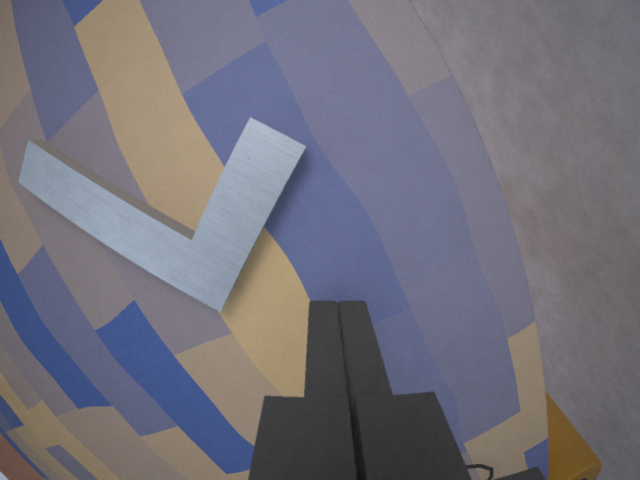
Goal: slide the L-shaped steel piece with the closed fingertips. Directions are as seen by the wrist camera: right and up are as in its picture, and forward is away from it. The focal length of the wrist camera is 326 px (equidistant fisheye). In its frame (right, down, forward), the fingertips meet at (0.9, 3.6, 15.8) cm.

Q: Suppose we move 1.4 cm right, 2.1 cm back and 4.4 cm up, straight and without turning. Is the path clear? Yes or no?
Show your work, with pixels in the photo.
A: Path of the gripper's tip: (337, 313) to (373, 220)
Height above the table: 0.5 cm to 1.4 cm
Nothing is in the way.
Answer: Yes

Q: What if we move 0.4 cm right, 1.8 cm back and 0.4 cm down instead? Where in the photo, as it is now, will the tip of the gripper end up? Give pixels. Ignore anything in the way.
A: (349, 331)
